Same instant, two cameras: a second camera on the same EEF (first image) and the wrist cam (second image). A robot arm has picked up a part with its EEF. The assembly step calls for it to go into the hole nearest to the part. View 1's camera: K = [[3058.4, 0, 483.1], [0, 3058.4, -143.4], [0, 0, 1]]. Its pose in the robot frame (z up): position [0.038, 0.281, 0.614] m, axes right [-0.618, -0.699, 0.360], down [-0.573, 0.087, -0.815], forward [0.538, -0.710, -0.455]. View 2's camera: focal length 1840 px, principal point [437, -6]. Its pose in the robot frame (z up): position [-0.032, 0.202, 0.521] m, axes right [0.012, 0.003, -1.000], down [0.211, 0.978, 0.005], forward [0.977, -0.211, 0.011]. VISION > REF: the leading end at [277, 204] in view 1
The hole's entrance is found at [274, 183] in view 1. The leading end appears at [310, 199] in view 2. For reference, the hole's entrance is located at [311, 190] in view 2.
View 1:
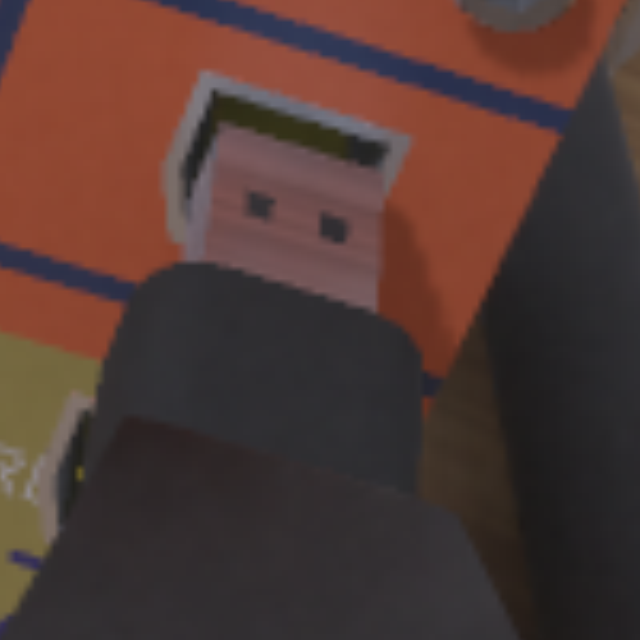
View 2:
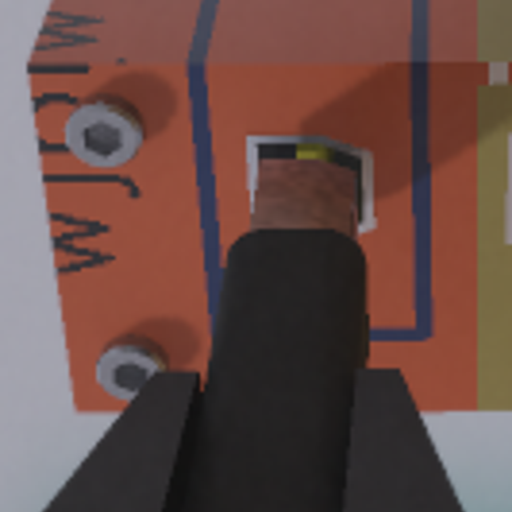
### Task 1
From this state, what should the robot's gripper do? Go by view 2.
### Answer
It's lined up and straight, so slide it straight in.
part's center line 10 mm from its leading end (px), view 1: [263, 338]
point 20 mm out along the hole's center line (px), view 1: [244, 463]
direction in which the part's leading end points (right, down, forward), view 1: [0.00, -0.49, 0.87]
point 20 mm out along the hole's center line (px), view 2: [292, 360]
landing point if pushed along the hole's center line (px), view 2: [311, 187]
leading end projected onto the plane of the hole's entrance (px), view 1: [279, 185]
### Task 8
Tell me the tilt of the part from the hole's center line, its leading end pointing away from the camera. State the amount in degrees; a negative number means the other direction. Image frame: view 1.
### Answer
0
